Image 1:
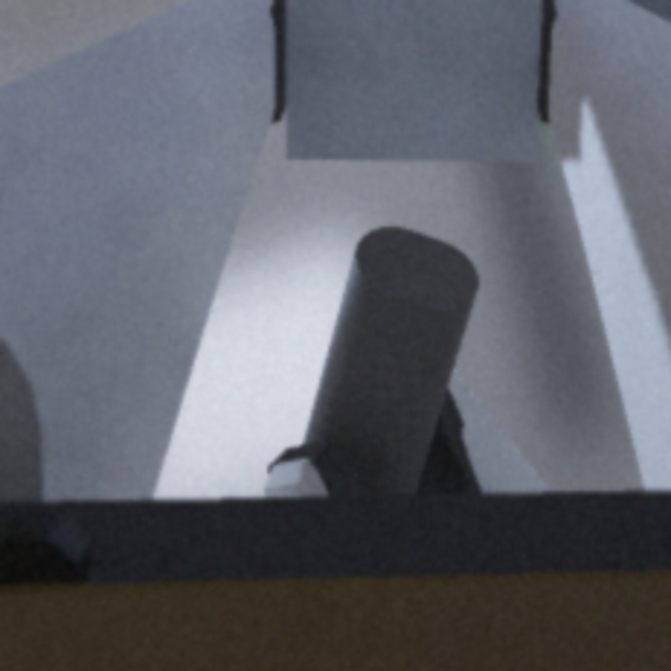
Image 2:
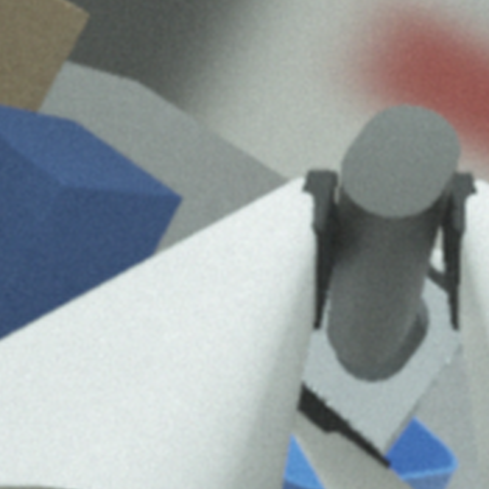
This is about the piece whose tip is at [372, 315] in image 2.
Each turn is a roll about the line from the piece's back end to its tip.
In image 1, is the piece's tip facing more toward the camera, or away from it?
toward
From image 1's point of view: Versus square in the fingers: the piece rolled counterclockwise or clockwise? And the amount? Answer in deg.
counterclockwise, 27.4°
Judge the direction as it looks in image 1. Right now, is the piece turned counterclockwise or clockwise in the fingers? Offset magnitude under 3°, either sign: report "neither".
counterclockwise
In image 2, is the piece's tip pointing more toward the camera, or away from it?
away
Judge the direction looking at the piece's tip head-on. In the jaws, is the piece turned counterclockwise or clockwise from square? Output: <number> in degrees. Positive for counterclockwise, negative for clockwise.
27.4
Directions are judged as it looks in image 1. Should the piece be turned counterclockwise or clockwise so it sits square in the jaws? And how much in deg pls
clockwise, 27.4°
